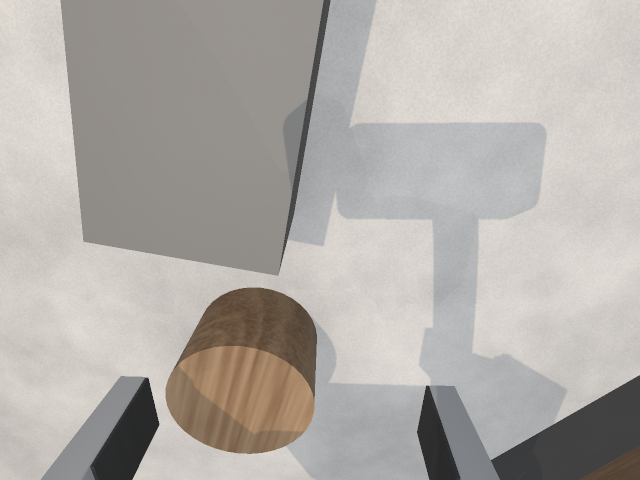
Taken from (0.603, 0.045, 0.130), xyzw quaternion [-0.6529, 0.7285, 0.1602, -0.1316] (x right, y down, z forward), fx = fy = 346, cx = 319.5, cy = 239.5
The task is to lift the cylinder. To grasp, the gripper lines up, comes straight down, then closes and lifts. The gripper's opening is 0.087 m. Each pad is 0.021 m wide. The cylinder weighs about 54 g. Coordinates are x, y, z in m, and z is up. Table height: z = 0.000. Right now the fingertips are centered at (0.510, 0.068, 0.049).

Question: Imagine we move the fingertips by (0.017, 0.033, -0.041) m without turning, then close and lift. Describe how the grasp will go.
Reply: A finger catches its edge, and pushes it aside.

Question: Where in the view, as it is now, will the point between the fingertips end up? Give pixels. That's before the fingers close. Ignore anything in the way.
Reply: (213, 299)

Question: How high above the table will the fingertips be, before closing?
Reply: 0.008 m

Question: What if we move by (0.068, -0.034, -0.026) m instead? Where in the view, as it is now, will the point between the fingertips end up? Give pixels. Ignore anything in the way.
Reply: (371, 170)

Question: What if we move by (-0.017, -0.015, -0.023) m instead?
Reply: (335, 385)
